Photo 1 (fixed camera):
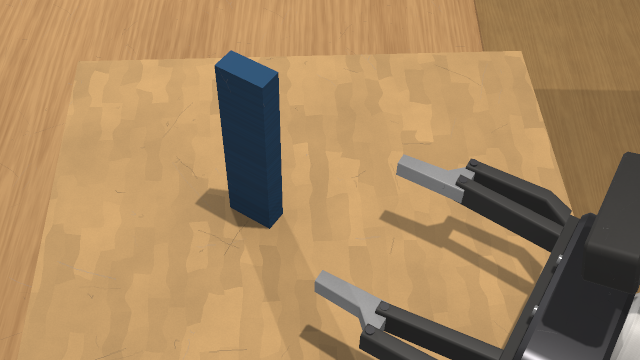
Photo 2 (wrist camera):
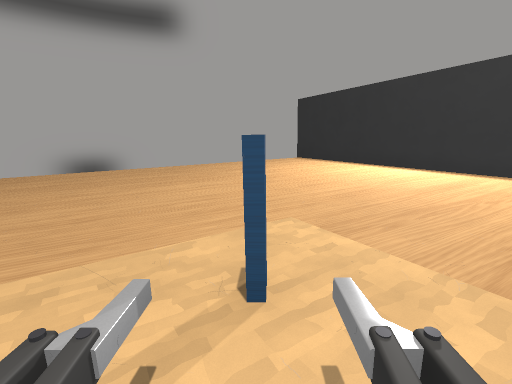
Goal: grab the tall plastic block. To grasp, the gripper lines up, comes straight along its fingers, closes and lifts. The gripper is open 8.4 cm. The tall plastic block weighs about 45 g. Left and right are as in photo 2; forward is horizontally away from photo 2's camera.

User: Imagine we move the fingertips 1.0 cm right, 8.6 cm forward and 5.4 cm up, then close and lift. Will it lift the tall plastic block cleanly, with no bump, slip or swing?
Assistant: Yes.

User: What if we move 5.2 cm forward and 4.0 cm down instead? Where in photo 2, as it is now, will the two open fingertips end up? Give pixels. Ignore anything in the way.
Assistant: [186, 298] and [308, 297]

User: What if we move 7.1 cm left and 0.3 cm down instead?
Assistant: [0, 298] and [178, 296]

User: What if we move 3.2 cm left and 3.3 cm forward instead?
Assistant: [118, 258] and [260, 256]
